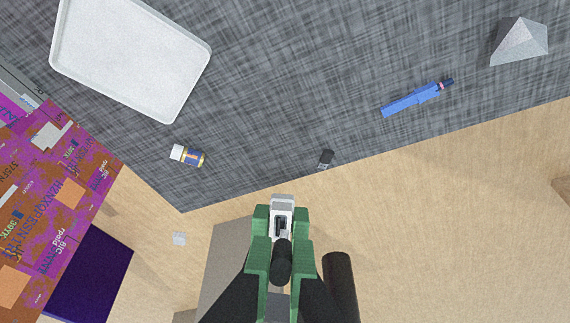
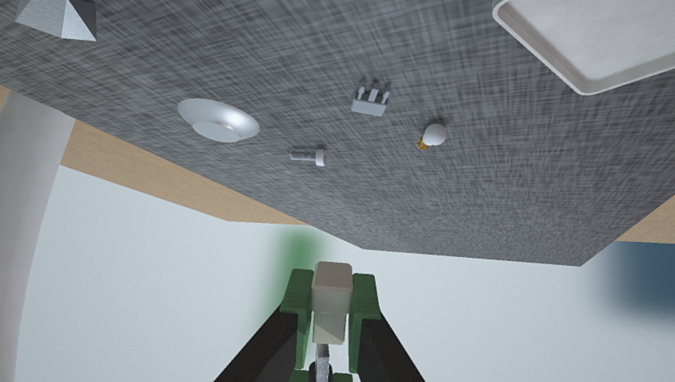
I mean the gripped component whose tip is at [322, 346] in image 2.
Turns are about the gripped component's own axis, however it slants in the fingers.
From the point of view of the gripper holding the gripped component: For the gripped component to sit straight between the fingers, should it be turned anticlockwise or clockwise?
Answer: Anticlockwise
